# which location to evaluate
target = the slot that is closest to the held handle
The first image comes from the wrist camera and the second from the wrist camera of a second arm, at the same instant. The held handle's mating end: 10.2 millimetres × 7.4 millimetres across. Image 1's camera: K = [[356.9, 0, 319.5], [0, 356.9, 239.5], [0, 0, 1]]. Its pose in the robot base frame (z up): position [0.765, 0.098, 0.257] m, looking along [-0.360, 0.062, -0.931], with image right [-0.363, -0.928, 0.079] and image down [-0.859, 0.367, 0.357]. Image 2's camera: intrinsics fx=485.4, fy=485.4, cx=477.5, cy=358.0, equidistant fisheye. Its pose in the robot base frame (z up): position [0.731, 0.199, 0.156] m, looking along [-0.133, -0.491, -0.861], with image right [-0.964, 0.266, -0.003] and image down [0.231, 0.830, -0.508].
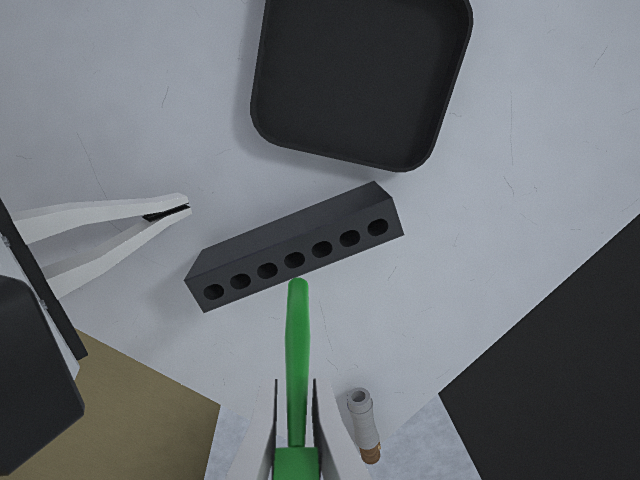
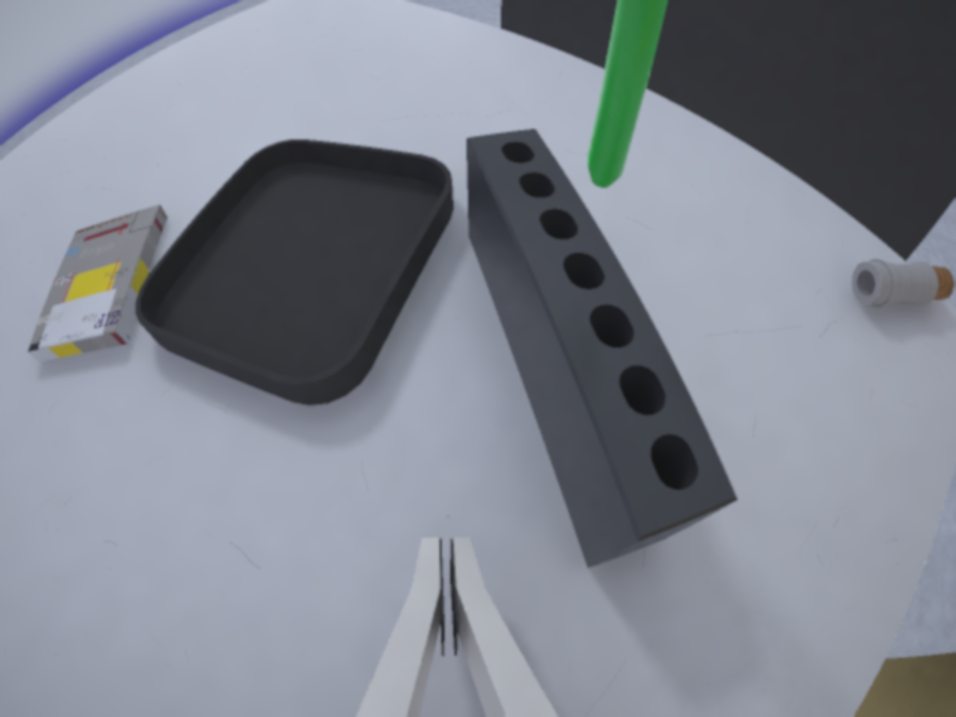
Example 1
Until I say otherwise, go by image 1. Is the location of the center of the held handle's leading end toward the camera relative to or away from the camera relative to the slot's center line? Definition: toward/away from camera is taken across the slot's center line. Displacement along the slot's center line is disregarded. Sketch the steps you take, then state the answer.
Image 1: leading end at [298, 281], slot at [294, 260]
Image 2: leading end at [601, 178], slot at [583, 270]
Let g be the gap along the axis, d the offset away from image 1's camera, and s the offset to the right in image 1
s ≈ 1.5 mm
In image 1 it looks 10.9 mm out along the axis: 0.41 g + 0.91 d - 0.01 s = 10.9
In image 2 it looks 20.0 mm out along the axis: 0.68 g + 0.17 d + 0.72 s = 20.0
Solving: g = 28.0 mm, d = -0.6 mm
Answer: Toward
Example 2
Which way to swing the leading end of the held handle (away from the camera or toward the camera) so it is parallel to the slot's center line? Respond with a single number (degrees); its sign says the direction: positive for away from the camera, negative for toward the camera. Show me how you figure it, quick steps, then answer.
If it were straight, the held handle would be seen about 28° from end-on
It's seen about 28° from end-on
Its tail end leans 28 - 28 = 0°
Answer: 0
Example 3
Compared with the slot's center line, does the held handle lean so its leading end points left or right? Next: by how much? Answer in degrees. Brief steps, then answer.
Leading end at [298, 281]
50 mm back along its center line: [297, 343]
If it were straight, that would be at [301, 341]
The difference has a component of 3.6 px left
At about 2.61 px/mm, that's 3.6 / 2.61 = 1.4 mm
Its tail end leans asin(1.4 / 50) = 2° that way, so its leading end points right
Answer: Right, 2 deg
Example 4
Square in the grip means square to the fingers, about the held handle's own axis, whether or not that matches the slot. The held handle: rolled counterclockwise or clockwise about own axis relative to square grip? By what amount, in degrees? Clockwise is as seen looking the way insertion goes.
0 deg
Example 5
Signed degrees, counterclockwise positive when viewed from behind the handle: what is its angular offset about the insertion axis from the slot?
-24
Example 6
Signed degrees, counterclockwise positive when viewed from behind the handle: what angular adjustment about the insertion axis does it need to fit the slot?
+24
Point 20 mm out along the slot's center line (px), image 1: [295, 275]
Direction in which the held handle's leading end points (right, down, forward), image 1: [-0.05, -0.37, 0.93]
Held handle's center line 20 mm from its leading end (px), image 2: [620, 99]
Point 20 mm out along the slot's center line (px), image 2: [598, 211]
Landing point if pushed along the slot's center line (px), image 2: [581, 265]
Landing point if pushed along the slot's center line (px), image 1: [297, 259]
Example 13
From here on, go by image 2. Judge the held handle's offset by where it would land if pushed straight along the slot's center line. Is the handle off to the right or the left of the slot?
It's off to the left.
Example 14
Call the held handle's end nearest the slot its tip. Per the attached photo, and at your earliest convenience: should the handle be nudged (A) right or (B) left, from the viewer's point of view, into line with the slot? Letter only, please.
A
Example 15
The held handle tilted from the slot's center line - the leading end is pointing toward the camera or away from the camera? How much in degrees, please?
Away, 1 deg
